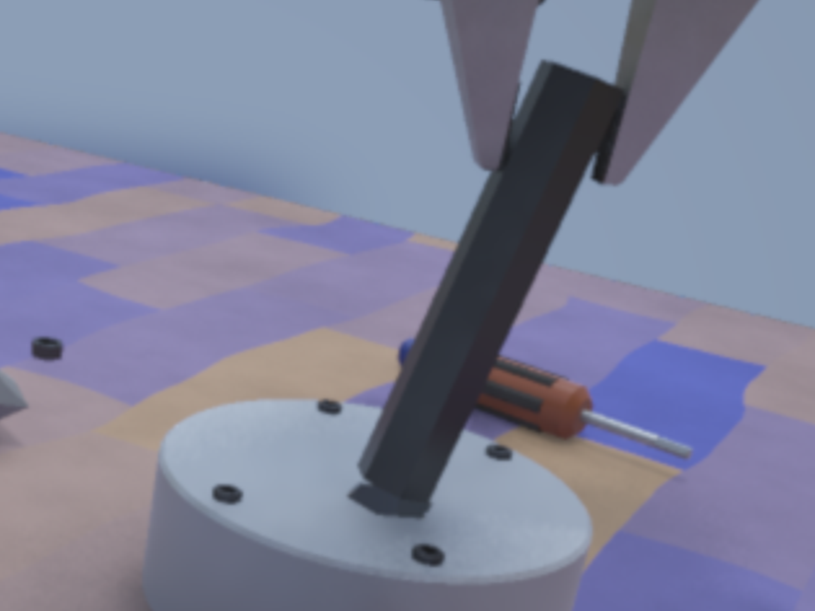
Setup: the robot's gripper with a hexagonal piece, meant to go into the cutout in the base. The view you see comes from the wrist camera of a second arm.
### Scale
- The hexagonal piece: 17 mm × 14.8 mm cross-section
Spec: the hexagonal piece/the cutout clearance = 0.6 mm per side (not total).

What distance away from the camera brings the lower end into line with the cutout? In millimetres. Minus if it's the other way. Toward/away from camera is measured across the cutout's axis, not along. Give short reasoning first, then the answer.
Lower end at (392,484), cutout at (389,500)
Gap along the axis ≈ 3.1 mm
Pushed straight in, it lands at (389,497)
Its miss has a component of 2.0 px farther from the camera
Scale that way ≈ 1.82 px/mm
Offset = 2.0 / 1.82 = 1.1 mm
So: -1.1
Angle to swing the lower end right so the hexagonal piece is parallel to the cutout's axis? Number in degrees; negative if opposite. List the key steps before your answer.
Lower end at (392,484)
50 mm back along its center line: (495,263)
If it were straight, that would be at (439,252)
The difference has a component of 56.9 px right
At about 5.21 px/mm, that's 56.9 / 5.21 = 10.9 mm
Its top leans asin(10.9 / 50) = 13° that way, so its lower end points left
So: 13
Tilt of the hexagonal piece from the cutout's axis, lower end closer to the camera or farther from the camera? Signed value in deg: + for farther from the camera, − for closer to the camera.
-7
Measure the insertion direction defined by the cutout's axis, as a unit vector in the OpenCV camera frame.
[-0.11, 0.93, 0.35]
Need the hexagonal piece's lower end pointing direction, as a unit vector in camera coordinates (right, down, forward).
[-0.35, 0.89, 0.28]
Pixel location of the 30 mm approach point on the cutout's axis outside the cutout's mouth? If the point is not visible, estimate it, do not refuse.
(417,364)
